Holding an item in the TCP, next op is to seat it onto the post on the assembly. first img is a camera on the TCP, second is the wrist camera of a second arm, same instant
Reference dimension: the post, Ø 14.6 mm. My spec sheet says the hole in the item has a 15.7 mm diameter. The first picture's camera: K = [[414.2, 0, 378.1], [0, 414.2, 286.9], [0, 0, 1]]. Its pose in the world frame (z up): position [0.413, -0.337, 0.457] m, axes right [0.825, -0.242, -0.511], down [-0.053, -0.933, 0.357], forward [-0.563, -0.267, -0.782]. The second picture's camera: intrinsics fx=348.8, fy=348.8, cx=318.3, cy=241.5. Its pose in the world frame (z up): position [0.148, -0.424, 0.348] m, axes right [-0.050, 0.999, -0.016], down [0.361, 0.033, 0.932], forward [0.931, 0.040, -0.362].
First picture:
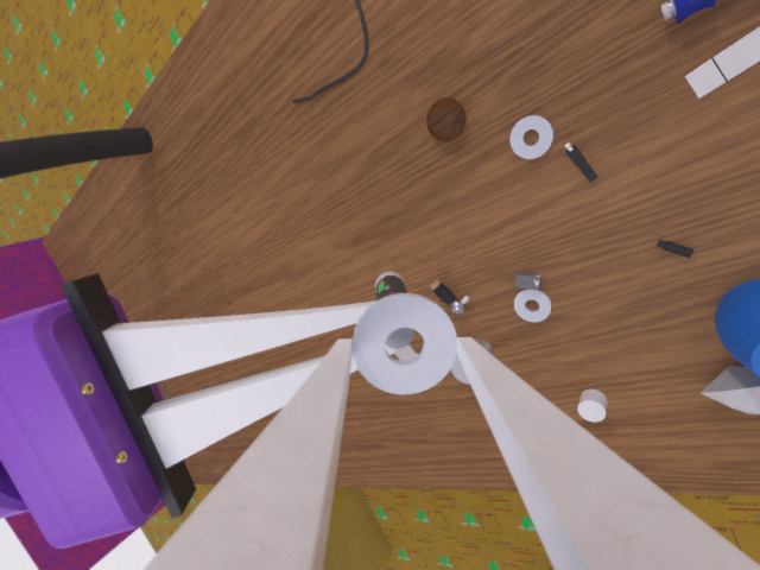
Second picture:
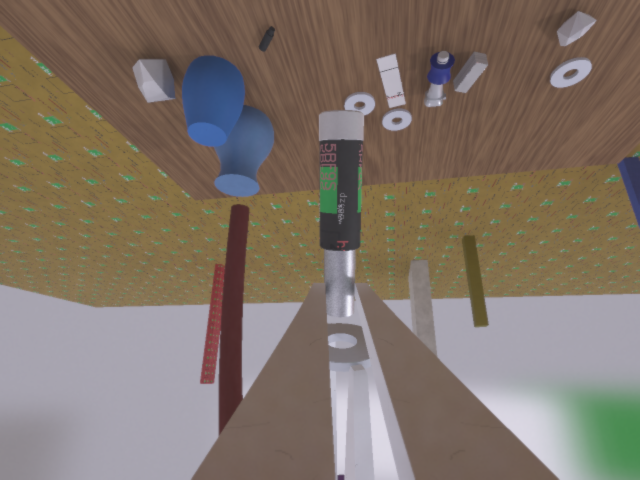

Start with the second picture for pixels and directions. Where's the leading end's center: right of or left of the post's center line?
Right
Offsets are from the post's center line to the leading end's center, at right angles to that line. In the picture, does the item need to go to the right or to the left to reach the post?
It needs to go to the left.
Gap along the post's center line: 17 mm
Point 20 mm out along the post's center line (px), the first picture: [399, 350]
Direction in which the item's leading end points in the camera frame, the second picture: [0.00, -0.98, -0.20]
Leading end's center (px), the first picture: [404, 342]
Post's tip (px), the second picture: [339, 311]
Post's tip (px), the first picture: [397, 333]
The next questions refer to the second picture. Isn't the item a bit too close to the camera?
No
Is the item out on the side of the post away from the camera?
Yes
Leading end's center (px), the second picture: [341, 340]
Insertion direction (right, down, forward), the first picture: [-0.01, -0.23, 0.97]
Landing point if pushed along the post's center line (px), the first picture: [401, 328]
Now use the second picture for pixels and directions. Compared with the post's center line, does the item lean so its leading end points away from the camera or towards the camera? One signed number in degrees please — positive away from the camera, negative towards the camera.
-0.2
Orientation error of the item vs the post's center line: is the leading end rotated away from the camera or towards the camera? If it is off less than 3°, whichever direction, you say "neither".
neither
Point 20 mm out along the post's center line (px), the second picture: [338, 349]
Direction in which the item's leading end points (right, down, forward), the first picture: [-0.01, -0.23, 0.97]
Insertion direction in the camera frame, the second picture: [0.00, -0.98, -0.20]
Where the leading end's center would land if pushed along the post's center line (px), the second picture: [341, 309]
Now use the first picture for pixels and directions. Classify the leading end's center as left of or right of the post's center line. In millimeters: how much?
2 mm right
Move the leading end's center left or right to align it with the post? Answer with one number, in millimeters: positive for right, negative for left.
-2
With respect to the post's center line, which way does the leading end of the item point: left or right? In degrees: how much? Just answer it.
0.2° left
